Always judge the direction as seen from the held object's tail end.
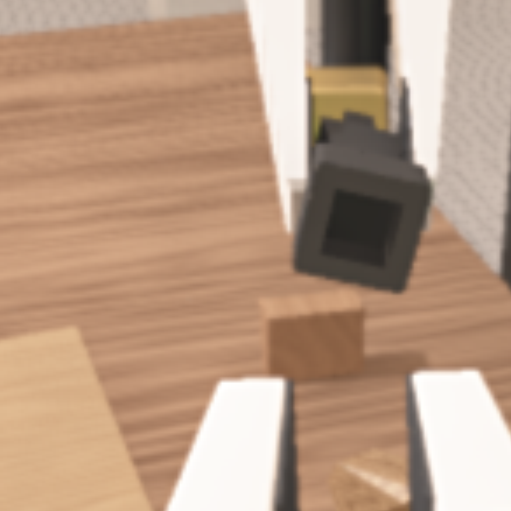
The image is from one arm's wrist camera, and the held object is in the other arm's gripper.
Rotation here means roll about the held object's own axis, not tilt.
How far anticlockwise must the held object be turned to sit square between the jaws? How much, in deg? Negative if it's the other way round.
-13
